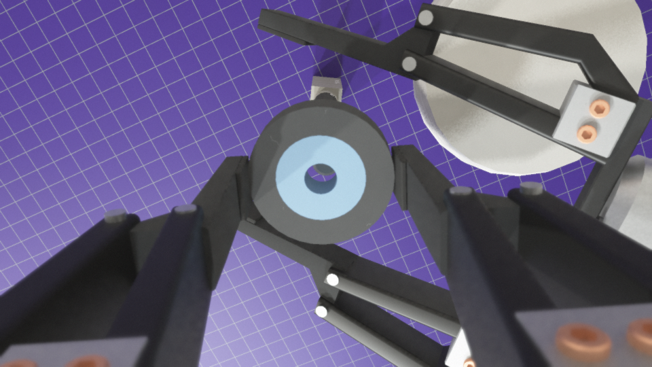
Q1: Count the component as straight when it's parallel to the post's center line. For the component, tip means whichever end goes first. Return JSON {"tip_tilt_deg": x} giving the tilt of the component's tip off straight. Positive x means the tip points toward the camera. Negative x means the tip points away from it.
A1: {"tip_tilt_deg": 3}

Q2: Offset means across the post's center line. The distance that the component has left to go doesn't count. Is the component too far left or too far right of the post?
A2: left

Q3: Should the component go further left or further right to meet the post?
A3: right

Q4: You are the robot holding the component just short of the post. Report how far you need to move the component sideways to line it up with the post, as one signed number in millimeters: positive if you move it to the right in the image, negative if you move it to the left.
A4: +1.3 mm
